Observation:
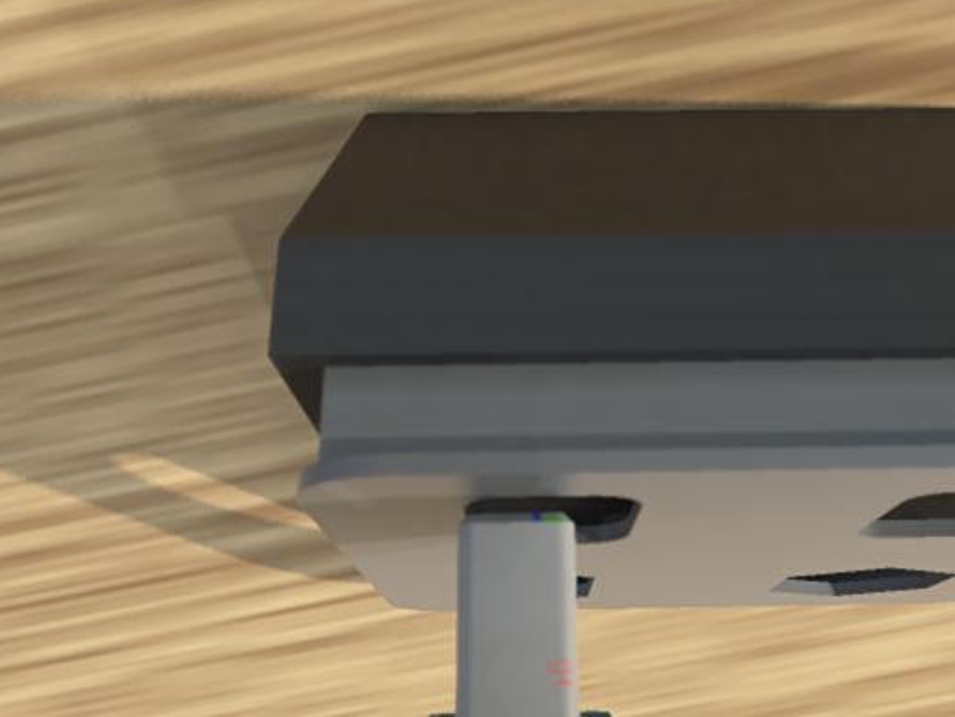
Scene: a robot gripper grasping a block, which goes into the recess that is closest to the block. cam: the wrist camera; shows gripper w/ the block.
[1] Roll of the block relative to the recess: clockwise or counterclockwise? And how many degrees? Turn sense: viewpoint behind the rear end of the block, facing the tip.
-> Counterclockwise, 1°
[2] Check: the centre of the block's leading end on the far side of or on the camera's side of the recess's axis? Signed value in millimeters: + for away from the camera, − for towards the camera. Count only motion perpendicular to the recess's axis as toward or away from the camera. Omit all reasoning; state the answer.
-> -8
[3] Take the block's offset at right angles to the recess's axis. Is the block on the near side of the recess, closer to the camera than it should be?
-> Yes
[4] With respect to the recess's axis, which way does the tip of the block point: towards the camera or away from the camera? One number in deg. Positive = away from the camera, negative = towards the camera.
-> -3
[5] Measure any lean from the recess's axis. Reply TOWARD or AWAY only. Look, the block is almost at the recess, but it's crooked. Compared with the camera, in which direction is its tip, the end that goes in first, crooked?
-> TOWARD
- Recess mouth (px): [551, 522]
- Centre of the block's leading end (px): [517, 527]
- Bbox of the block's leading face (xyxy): [467, 512, 563, 539]
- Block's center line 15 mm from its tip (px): [518, 682]
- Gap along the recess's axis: 2 mm
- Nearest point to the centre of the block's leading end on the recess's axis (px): [551, 539]
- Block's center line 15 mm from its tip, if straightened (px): [518, 682]
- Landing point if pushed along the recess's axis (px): [517, 508]
